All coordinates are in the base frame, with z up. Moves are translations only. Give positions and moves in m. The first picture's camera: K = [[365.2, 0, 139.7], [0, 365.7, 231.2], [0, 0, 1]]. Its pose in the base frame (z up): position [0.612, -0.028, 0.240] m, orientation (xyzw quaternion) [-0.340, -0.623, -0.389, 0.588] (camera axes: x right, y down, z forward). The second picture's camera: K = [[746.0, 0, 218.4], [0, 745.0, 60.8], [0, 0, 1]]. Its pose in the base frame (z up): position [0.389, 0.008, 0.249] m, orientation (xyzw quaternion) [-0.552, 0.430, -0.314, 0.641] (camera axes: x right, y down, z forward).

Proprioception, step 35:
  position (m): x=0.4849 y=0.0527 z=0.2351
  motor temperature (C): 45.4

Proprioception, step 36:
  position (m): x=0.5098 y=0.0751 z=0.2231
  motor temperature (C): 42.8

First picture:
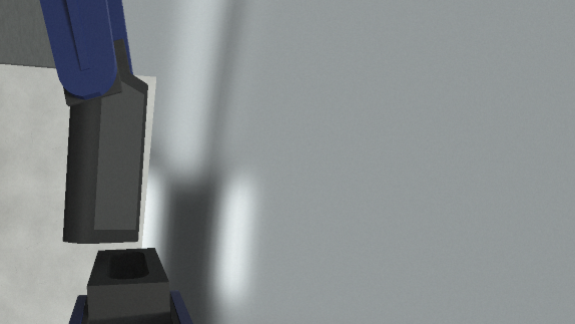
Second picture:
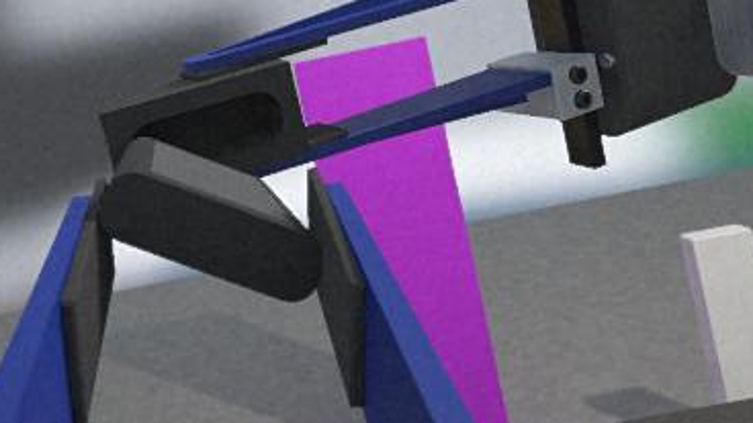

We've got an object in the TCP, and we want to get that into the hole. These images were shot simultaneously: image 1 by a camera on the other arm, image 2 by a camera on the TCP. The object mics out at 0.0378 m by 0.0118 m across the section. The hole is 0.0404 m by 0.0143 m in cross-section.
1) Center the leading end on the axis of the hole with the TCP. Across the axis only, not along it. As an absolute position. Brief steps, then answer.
Now at x=0.5098 y=0.0751 z=0.2231
Move by x=0.0030 y=-0.0057 z=0.0091
x: 0.5098 + 0.0030 = 0.5128
y: 0.0751 - 0.0057 = 0.0694
z: 0.2231 + 0.0091 = 0.2322
So: x=0.5128 y=0.0694 z=0.2322
